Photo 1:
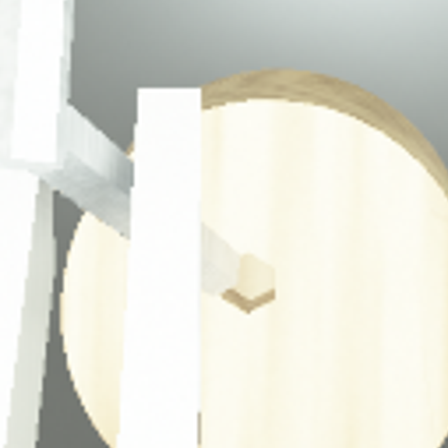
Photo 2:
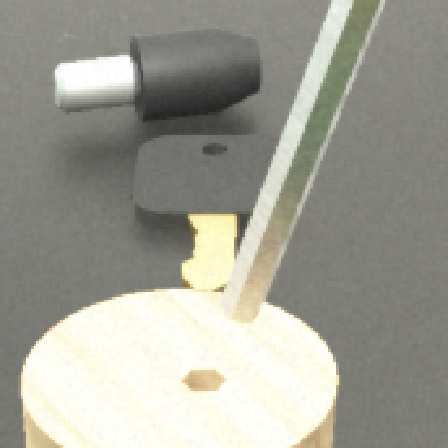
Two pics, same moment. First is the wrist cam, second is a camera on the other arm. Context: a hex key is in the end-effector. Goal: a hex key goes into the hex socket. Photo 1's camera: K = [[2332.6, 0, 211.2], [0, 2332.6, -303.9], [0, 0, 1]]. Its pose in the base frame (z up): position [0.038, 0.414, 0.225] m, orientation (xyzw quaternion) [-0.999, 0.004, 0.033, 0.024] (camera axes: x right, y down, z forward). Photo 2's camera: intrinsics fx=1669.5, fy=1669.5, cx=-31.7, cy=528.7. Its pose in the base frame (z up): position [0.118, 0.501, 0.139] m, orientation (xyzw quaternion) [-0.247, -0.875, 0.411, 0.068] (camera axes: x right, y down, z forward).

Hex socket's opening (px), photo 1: (247, 282)
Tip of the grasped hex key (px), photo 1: (214, 268)
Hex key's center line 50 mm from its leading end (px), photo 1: (92, 173)
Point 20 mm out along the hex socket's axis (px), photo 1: (234, 335)
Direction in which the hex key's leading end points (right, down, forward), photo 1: [0.15, 0.34, 0.93]
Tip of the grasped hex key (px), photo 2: (238, 310)
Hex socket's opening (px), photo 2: (204, 380)
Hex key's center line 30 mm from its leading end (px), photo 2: (323, 92)
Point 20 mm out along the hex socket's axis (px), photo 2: (205, 227)
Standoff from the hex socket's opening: 10.3 mm
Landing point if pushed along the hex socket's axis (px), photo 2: (236, 387)
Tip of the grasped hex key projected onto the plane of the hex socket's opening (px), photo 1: (222, 244)

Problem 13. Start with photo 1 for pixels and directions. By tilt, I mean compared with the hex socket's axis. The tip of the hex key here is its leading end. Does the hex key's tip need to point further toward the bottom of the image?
No

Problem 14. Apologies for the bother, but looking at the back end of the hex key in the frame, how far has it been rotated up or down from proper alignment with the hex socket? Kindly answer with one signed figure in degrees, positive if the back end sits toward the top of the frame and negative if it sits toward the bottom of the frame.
+17°

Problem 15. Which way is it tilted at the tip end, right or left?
right

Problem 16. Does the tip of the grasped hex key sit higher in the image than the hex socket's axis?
Yes

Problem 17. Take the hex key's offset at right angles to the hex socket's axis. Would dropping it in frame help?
Yes

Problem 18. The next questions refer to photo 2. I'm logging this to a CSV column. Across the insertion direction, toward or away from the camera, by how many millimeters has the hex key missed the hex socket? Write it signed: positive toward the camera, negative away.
1.3

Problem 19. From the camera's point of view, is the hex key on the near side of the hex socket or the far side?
The near side.

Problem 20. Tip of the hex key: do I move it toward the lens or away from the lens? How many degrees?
Toward the lens, 11°

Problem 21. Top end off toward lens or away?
toward
